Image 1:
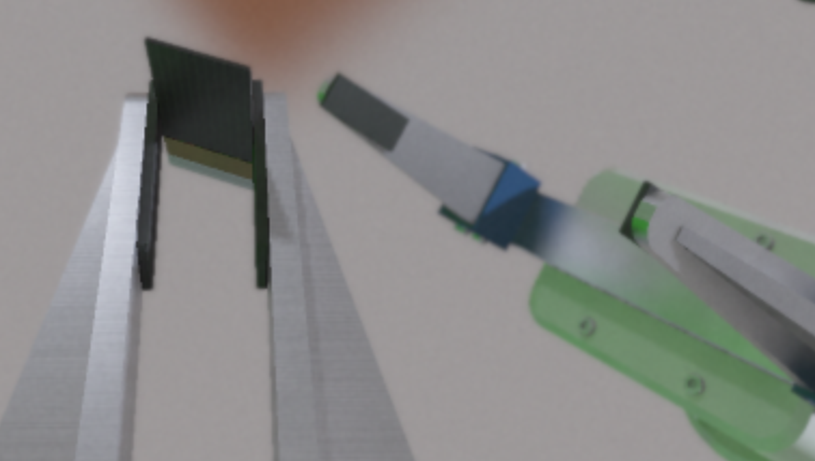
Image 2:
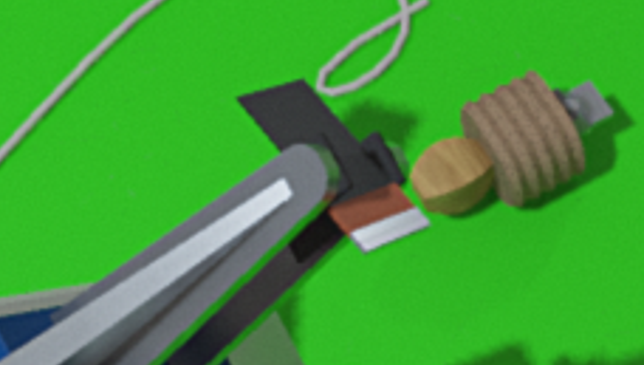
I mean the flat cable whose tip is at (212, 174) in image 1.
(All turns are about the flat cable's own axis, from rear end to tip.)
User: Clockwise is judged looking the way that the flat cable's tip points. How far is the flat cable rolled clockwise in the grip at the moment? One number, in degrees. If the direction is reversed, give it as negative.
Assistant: 20

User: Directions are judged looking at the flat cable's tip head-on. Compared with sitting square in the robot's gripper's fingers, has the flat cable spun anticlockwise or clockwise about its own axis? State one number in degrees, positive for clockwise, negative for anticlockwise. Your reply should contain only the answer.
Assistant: -20

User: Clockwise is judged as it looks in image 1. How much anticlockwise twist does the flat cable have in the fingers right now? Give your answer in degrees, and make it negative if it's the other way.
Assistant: -20

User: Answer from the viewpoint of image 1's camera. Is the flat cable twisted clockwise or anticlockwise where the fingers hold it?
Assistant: clockwise
